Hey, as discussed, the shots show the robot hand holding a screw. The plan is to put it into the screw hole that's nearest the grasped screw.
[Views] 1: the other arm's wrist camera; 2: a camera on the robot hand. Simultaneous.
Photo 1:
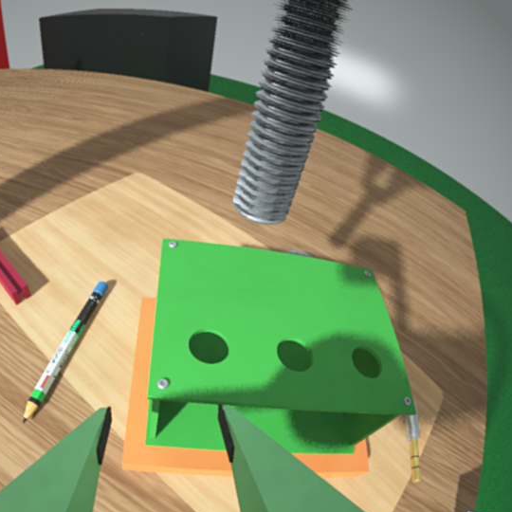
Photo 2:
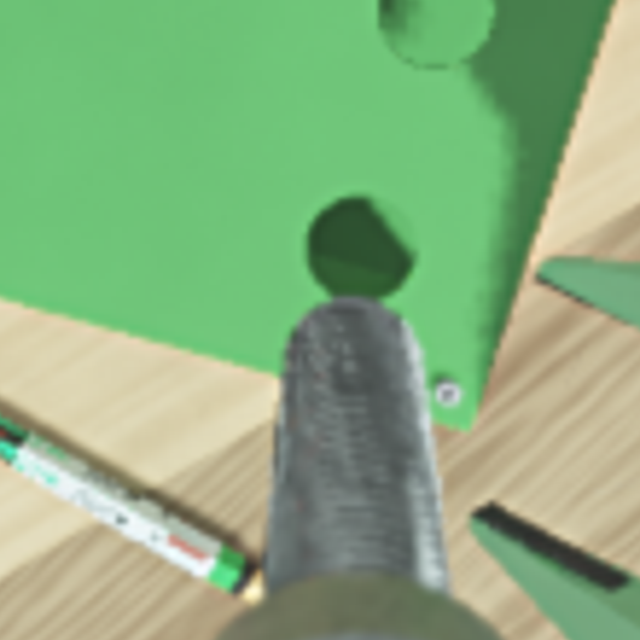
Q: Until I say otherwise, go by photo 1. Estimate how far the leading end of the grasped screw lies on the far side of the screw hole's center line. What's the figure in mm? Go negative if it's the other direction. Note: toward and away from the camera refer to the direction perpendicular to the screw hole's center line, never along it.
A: 4.1

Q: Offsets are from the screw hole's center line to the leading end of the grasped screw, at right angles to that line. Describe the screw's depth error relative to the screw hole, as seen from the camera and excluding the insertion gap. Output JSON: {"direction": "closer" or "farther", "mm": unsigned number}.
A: {"direction": "farther", "mm": 4.1}

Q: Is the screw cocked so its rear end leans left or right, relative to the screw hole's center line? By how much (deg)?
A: 0°
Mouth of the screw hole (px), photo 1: [209, 345]
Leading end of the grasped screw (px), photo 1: [259, 209]
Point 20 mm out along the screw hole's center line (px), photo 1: [218, 315]
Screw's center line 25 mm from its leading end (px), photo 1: [282, 128]
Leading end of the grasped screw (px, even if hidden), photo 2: [351, 359]
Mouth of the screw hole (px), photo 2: [361, 250]
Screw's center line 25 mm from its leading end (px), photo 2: [353, 436]
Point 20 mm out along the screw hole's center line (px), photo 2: [362, 287]
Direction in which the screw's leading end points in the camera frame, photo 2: [0.02, -0.36, 0.93]
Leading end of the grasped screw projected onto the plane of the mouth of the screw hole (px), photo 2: [348, 219]
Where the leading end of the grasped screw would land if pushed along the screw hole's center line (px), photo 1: [218, 340]
